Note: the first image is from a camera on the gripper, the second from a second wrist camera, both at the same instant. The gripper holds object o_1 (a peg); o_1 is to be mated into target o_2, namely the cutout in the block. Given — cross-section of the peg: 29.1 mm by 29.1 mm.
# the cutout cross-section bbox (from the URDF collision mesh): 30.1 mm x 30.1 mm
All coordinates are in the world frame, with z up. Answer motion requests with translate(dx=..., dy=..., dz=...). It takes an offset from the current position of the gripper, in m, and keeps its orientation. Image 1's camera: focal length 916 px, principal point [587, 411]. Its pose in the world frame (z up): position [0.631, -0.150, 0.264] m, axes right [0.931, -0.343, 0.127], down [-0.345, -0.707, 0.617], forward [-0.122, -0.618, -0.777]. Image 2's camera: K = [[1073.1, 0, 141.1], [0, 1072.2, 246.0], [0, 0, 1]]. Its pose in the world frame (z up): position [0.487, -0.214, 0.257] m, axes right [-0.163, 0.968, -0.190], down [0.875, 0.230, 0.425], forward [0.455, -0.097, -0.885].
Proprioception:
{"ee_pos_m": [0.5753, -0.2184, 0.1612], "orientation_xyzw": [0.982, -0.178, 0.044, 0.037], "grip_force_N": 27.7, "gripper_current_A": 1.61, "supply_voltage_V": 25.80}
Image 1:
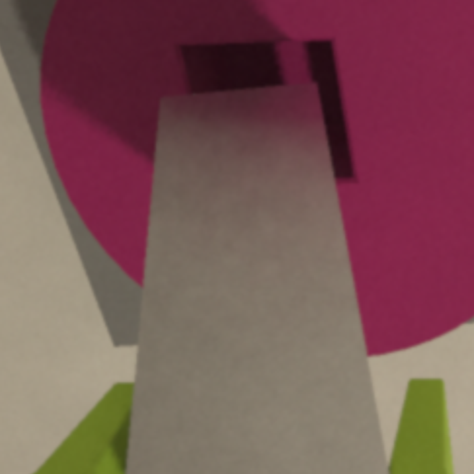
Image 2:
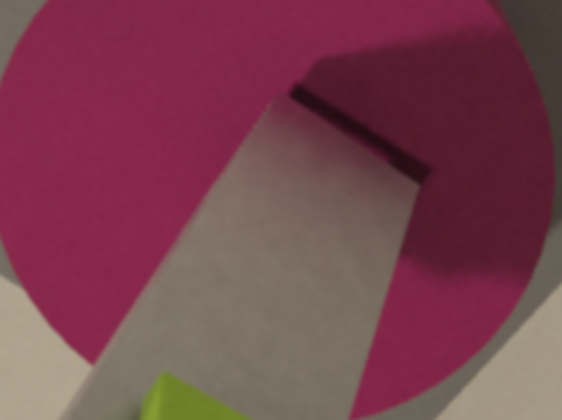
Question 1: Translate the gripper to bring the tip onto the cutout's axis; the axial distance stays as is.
translate(dx=0.0033, dy=0.0031, dz=0.0000)
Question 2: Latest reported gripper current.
1.61 A
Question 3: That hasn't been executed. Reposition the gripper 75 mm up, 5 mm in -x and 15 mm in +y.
translate(dx=-0.0050, dy=0.0150, dz=0.0750)
